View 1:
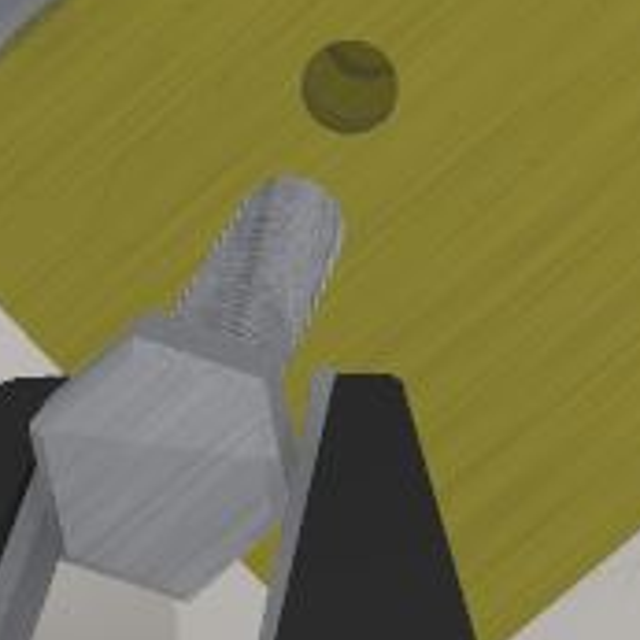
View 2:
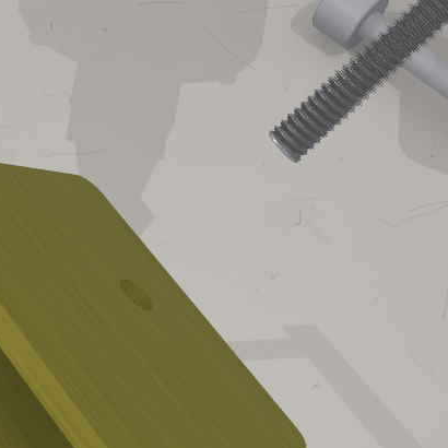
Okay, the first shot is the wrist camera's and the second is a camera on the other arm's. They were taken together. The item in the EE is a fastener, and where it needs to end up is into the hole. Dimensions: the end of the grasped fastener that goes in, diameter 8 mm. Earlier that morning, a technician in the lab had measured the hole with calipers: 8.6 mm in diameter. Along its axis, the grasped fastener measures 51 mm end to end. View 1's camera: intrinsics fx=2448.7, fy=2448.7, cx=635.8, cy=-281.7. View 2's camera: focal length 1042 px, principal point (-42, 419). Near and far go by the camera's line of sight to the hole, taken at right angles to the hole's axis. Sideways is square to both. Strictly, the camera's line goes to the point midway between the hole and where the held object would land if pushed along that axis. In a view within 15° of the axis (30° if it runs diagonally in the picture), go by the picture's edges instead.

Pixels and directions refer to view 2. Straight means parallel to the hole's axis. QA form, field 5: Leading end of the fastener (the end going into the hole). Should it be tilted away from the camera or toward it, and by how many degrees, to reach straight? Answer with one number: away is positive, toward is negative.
3°
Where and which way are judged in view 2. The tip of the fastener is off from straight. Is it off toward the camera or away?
toward
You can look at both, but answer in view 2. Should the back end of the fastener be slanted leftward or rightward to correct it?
It should be slanted leftward.
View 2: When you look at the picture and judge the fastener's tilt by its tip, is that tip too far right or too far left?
The tip is too far left.
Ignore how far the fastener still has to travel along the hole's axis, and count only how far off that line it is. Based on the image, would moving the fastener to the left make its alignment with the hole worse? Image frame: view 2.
No
